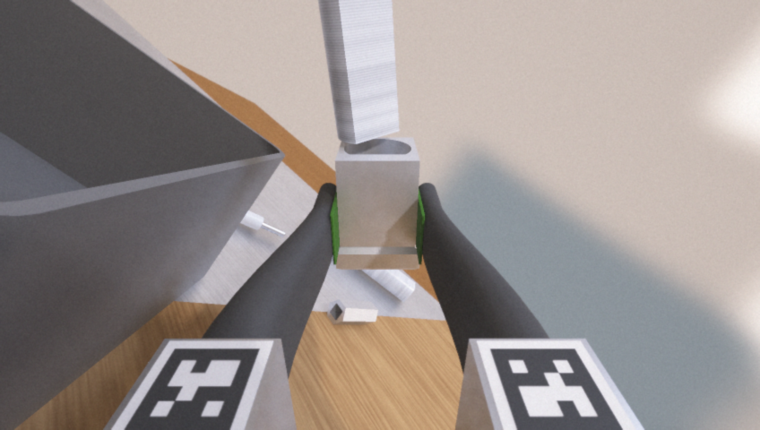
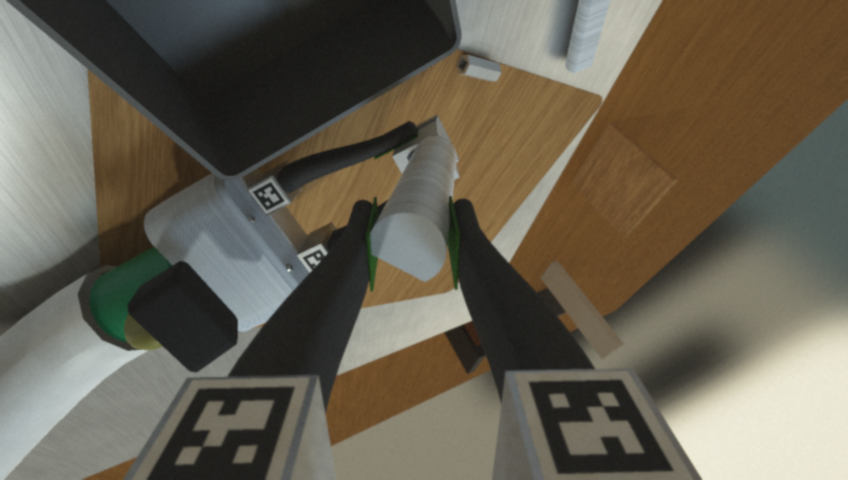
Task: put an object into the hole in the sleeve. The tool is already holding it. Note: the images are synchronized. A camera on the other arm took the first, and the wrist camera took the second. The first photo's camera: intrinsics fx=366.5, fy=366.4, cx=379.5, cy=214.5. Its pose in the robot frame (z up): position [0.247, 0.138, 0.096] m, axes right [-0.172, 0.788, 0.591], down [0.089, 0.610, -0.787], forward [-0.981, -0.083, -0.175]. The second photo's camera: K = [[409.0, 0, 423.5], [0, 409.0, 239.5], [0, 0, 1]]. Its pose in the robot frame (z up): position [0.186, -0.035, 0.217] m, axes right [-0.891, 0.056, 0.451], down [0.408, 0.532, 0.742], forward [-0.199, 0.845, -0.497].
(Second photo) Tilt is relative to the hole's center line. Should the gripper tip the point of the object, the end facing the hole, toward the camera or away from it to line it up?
Toward the camera
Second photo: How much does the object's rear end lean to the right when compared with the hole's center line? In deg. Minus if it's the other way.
-5
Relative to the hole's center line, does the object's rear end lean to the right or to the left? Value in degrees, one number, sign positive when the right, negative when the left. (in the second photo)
-5
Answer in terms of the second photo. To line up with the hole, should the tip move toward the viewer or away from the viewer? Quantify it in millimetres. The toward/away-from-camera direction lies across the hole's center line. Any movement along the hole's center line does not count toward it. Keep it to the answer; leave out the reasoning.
Away, 5.6 mm
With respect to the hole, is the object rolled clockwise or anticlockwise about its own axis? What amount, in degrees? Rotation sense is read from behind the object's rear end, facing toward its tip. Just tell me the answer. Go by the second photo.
Anticlockwise, 34°
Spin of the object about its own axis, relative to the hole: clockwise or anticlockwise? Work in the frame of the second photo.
Anticlockwise
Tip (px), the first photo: (368, 133)
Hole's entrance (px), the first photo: (377, 148)
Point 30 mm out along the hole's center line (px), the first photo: (377, 43)
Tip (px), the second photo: (435, 157)
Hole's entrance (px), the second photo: (426, 167)
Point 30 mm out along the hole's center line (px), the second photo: (425, 188)
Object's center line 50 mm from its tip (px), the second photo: (425, 189)
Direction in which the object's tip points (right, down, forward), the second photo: [0.10, -0.42, 0.90]
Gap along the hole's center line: 3.0 mm
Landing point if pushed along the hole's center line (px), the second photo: (435, 155)
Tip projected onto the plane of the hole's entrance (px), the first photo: (368, 142)
